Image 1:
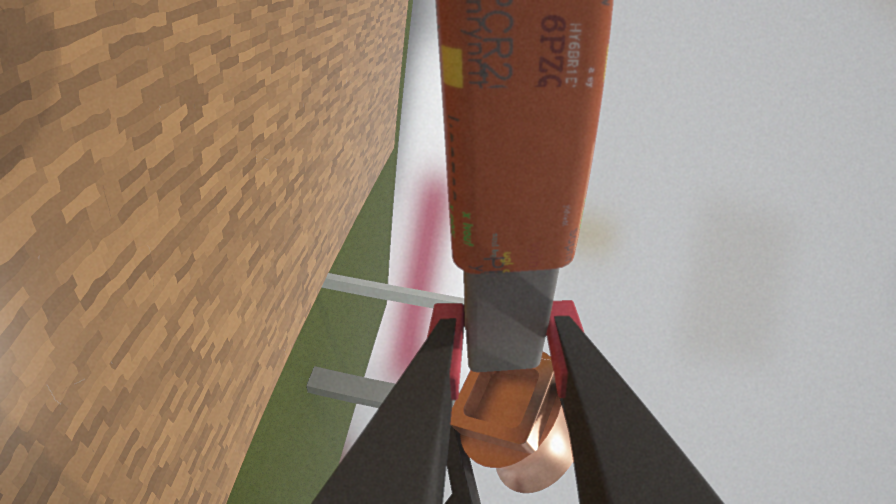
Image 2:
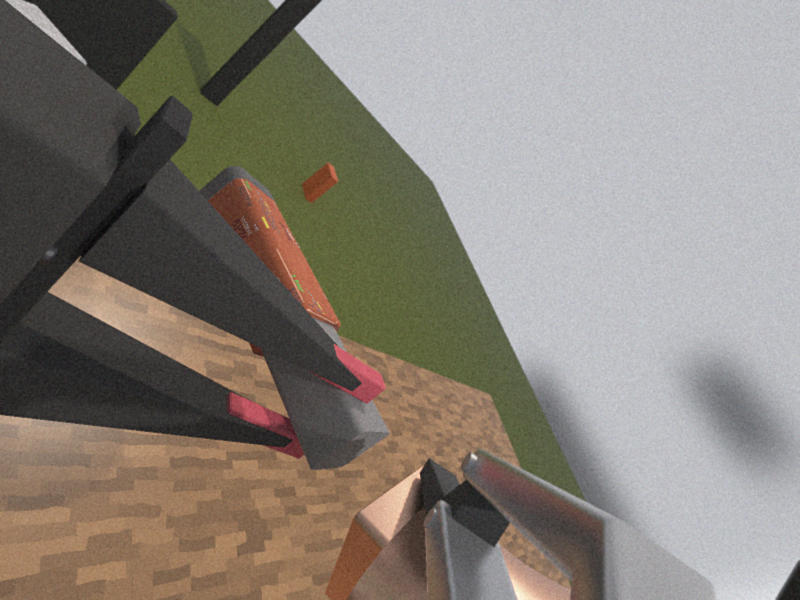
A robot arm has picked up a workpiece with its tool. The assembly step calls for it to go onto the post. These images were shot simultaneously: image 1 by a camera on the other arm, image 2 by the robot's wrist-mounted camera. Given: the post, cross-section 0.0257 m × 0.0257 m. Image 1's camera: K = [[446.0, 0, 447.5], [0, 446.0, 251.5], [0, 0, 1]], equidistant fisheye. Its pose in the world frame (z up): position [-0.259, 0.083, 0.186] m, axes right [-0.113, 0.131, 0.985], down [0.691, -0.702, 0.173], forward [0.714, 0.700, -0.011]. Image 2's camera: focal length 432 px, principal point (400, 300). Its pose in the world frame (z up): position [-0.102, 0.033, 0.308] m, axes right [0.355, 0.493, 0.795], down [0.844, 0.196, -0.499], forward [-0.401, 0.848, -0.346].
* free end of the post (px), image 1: (501, 340)
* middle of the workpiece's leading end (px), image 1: (500, 392)
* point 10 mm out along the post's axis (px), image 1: (500, 354)
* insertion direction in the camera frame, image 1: [-0.05, -0.71, -0.70]
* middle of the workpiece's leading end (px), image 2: (378, 525)
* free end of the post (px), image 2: (352, 450)
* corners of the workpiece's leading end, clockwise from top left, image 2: (354, 514), (427, 461), (395, 533), (322, 596)
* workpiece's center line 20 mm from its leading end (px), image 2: (423, 572)
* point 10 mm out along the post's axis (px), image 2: (363, 475)
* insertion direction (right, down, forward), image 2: [-0.48, -0.75, 0.45]
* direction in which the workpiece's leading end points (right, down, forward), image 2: [-0.73, -0.46, 0.51]
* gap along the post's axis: 27.6 mm
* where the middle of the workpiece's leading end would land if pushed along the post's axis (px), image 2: (343, 450)
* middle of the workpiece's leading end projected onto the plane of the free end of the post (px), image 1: (504, 357)

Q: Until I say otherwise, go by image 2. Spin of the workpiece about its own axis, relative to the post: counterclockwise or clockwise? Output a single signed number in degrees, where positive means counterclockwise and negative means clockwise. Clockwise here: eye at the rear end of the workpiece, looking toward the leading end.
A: 29

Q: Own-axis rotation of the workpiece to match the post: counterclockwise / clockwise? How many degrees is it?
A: clockwise, 29 deg

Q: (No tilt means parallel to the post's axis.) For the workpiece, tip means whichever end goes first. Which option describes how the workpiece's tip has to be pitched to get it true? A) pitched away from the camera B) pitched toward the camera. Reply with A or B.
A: B

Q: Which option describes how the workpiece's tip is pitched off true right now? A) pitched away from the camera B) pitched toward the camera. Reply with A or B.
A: A

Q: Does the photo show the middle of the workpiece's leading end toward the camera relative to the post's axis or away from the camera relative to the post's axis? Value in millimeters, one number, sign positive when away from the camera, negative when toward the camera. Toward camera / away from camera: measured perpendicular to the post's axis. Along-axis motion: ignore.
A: -7.0

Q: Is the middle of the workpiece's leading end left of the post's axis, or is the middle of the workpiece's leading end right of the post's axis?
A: left

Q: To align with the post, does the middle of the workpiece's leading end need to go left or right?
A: right

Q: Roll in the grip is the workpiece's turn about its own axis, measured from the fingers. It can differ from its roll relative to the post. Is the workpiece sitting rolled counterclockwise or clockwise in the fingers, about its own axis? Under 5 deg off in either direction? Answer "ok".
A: counterclockwise

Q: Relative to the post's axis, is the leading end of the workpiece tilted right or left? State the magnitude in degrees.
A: left, 19 deg

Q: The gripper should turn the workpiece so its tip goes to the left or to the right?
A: So the tip goes to the right.
